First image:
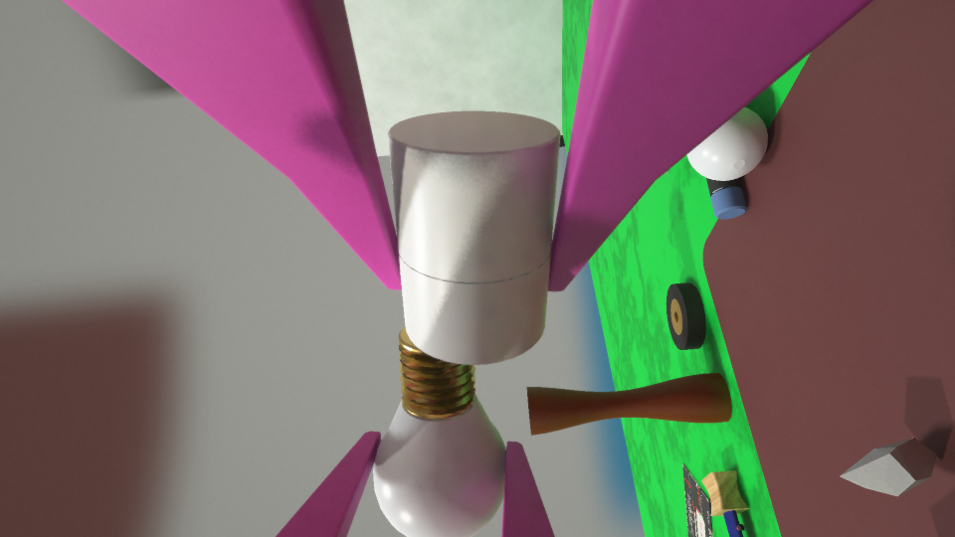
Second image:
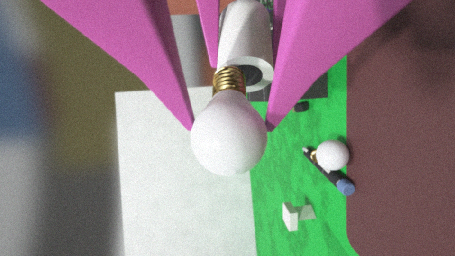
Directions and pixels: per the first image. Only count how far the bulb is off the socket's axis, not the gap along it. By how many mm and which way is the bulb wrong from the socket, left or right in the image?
8.6 mm left
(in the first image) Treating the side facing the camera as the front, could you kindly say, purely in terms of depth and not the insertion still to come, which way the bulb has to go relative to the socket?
Toward the back
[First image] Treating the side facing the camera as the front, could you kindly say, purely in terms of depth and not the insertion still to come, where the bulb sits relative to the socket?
In front of it
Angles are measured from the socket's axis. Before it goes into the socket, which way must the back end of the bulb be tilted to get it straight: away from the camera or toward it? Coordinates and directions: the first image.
The back end must be tilted 10° away from the camera.
